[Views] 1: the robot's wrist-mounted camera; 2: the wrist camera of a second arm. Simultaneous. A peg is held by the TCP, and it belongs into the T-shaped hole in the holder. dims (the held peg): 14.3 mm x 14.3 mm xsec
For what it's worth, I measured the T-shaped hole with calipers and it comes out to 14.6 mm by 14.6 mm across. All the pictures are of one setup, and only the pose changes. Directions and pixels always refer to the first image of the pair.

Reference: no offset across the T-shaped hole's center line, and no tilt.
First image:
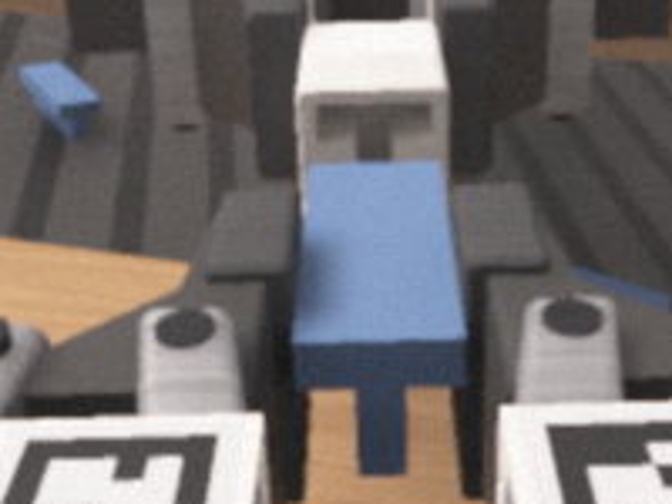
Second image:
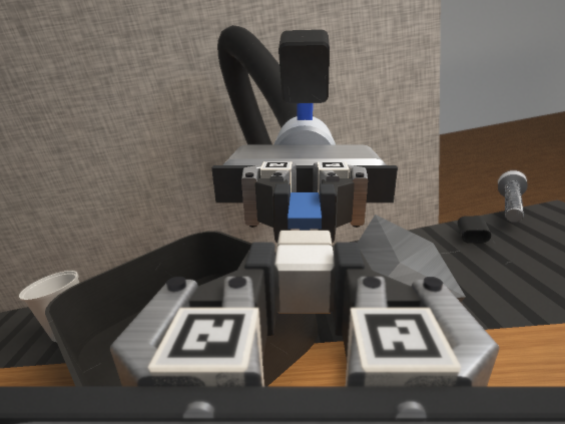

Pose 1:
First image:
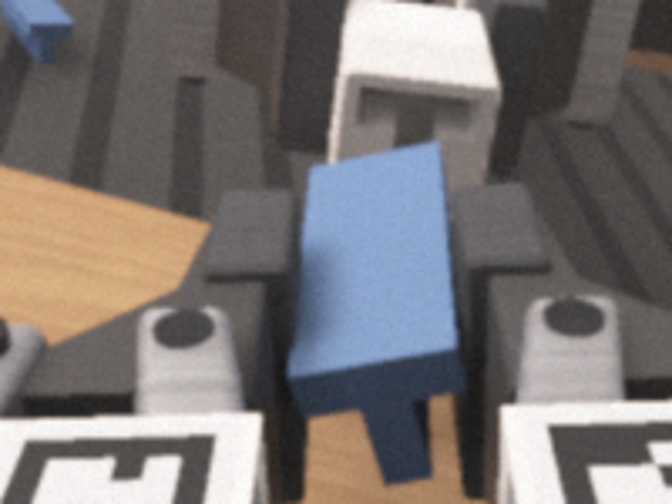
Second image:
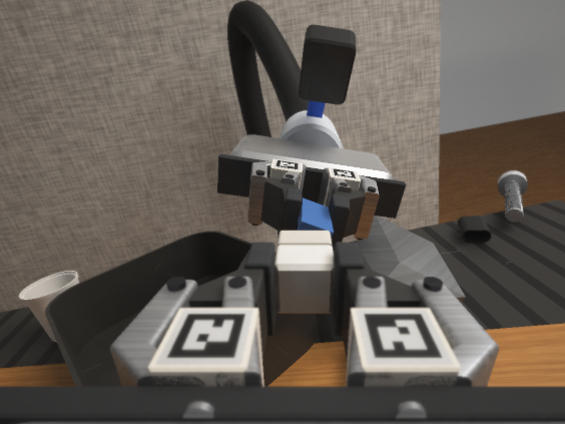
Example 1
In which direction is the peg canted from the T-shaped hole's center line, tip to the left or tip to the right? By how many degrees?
1° right
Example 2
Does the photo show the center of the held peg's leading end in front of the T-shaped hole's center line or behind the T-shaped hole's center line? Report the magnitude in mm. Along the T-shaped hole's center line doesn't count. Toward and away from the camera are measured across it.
1 mm behind
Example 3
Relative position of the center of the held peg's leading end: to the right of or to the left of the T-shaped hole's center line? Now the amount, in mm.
3 mm left
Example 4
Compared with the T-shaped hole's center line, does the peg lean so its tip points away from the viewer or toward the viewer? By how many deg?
3° toward
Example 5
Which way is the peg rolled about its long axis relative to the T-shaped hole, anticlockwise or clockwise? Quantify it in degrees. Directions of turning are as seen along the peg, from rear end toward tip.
21° anticlockwise
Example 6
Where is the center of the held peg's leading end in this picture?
(388, 208)
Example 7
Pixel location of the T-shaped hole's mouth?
(412, 147)
